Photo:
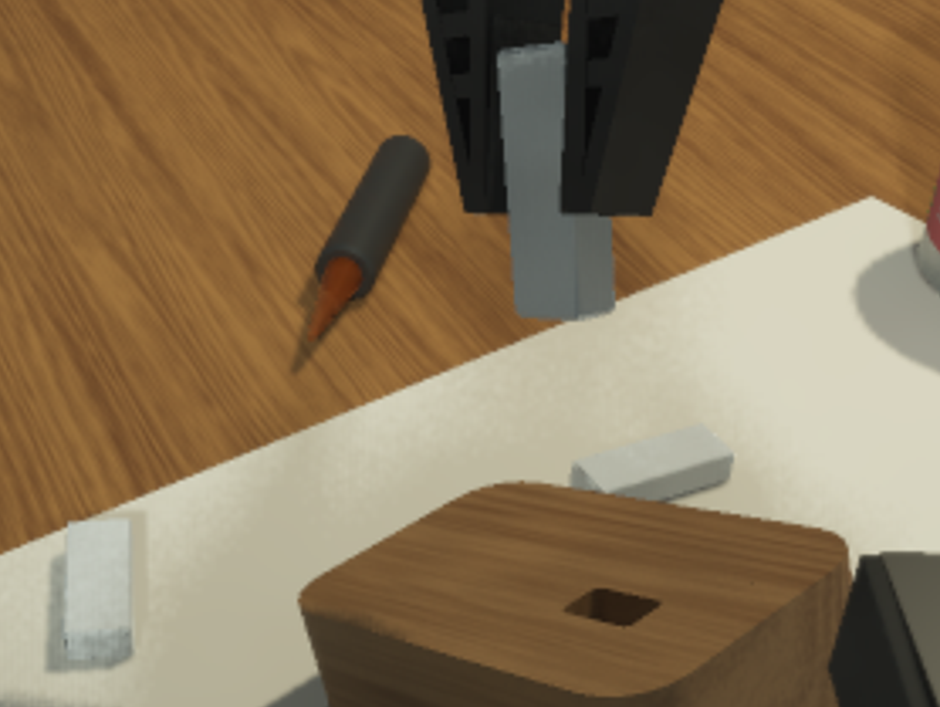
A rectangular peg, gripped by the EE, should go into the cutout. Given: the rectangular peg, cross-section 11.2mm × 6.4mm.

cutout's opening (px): (611, 606)
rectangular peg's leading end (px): (565, 315)
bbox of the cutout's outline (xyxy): [558, 586, 666, 628]
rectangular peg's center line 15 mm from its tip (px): (557, 183)
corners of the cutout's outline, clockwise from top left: (558, 611), (596, 586), (666, 602), (627, 628)
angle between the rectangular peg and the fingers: 9 degrees
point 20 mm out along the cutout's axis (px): (583, 468)
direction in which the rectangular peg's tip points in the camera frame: [0.10, 0.93, 0.36]
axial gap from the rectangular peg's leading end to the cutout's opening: 41.3 mm
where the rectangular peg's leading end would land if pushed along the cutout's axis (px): (625, 622)
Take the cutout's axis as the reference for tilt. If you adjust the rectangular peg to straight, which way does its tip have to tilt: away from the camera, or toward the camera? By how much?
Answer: Away from the camera, 7 degrees
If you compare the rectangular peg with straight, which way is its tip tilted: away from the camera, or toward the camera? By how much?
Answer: Toward the camera, 7 degrees
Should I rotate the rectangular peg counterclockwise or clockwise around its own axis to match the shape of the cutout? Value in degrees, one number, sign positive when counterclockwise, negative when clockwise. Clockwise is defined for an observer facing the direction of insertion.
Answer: 2
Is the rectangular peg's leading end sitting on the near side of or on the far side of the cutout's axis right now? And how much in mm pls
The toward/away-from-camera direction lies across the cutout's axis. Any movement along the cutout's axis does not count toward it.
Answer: 5.3 mm to the near side
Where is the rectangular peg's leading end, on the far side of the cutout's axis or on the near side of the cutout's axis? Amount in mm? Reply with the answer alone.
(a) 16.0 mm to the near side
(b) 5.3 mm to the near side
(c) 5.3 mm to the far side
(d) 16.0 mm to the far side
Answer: b
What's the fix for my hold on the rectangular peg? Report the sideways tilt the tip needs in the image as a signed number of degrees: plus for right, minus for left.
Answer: 8°
